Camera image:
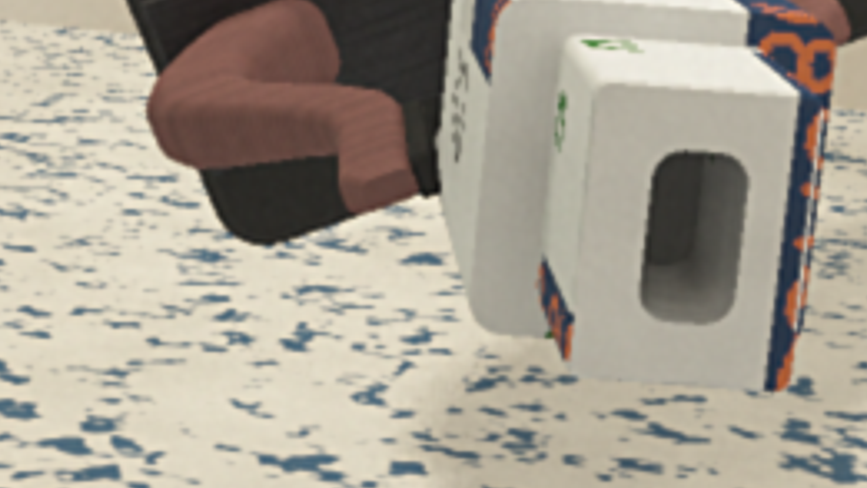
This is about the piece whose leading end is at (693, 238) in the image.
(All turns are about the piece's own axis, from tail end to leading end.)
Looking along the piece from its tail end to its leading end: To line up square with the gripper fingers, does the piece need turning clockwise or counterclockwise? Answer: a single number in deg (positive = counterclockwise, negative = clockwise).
-25
